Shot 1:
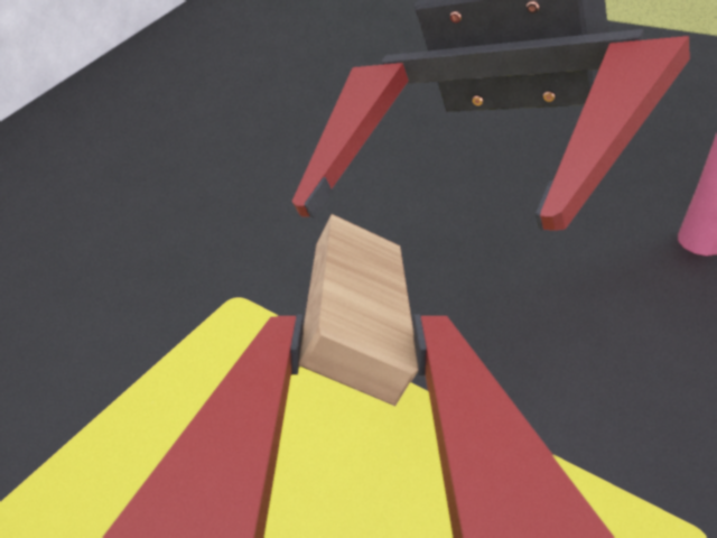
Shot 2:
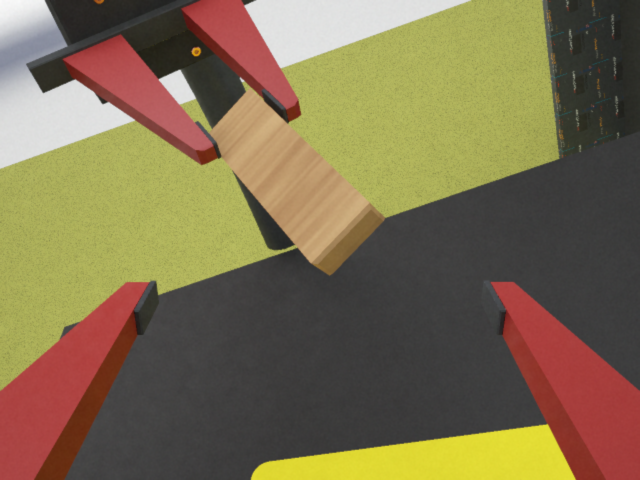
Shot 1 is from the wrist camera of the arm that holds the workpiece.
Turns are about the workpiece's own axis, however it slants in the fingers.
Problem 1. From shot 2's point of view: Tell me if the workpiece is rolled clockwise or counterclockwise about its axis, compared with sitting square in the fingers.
Counterclockwise
